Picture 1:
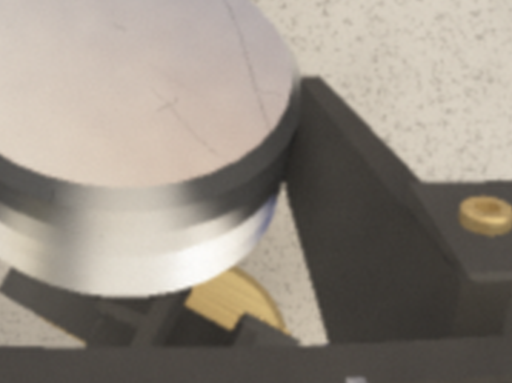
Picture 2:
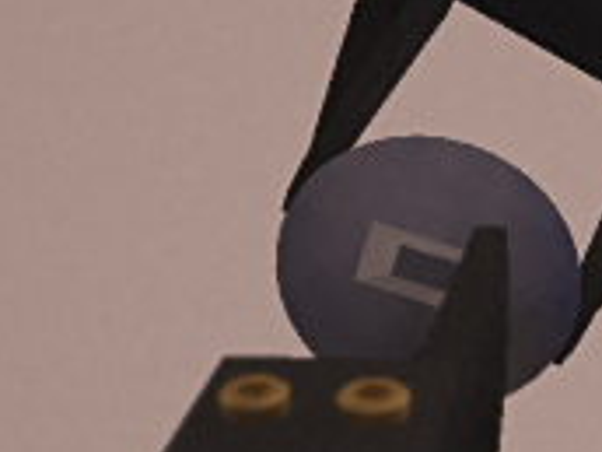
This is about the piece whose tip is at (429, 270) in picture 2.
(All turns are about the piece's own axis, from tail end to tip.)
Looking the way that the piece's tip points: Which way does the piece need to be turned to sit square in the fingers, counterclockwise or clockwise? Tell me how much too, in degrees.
counterclockwise, 11 deg
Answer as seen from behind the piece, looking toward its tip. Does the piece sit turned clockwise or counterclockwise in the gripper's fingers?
clockwise
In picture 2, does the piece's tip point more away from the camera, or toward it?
toward
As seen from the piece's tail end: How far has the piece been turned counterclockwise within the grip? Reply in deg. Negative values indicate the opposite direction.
-11
